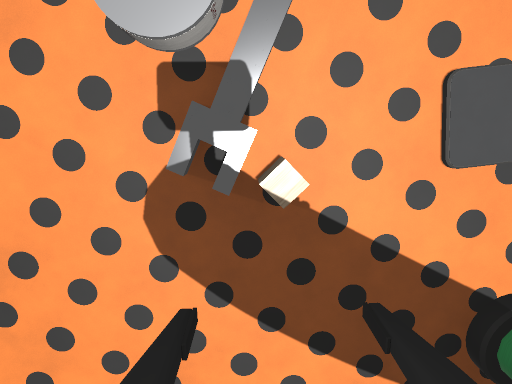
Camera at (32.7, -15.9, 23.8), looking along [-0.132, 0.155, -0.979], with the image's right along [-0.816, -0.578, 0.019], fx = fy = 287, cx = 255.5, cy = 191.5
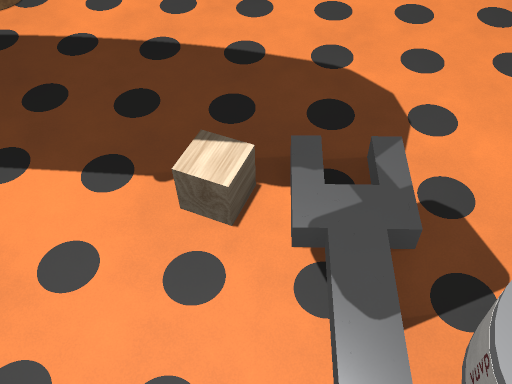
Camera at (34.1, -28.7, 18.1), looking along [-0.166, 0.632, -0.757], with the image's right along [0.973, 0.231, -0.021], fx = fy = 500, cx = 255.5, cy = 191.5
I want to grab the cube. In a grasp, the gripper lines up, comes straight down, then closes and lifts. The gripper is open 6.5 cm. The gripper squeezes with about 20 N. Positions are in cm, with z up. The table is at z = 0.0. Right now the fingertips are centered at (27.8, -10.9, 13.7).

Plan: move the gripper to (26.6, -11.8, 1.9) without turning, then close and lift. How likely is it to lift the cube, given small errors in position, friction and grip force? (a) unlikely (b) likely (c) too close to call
a

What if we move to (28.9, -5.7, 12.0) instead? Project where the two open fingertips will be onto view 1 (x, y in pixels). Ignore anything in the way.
(123, 361) and (260, 356)

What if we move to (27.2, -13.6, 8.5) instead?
(249, 226) and (366, 223)
